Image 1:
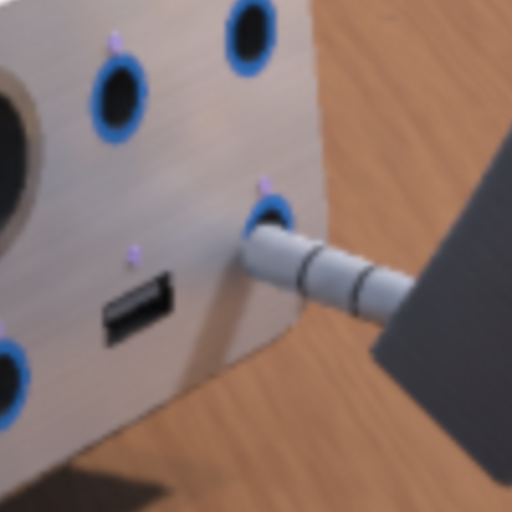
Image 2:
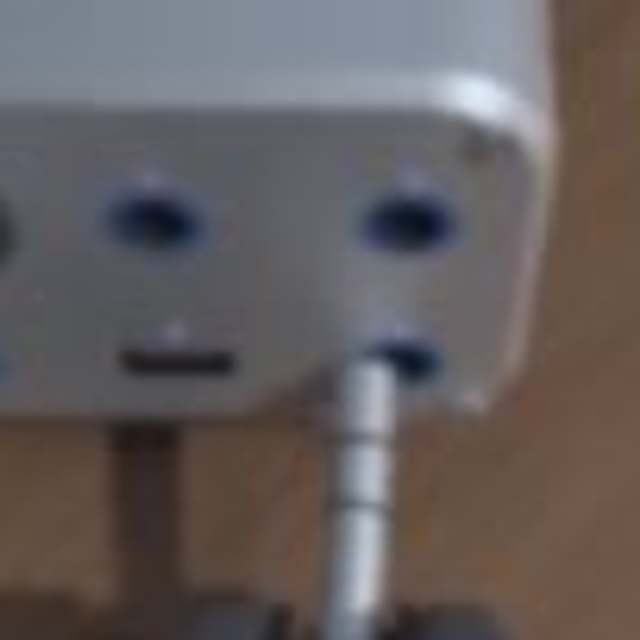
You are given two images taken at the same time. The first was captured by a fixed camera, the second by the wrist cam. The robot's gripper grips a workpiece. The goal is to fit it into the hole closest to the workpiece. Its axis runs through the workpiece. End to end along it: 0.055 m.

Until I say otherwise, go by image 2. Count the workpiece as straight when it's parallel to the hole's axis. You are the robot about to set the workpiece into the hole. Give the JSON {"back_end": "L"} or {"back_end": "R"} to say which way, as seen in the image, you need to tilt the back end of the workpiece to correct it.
{"back_end": "R"}

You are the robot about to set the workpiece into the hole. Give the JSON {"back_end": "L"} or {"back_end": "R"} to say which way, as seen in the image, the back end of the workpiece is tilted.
{"back_end": "L"}

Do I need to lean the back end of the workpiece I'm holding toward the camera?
Yes.

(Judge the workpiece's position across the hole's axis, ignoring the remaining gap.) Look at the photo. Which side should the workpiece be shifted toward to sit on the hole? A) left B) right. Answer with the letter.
B

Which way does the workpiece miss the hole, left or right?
left
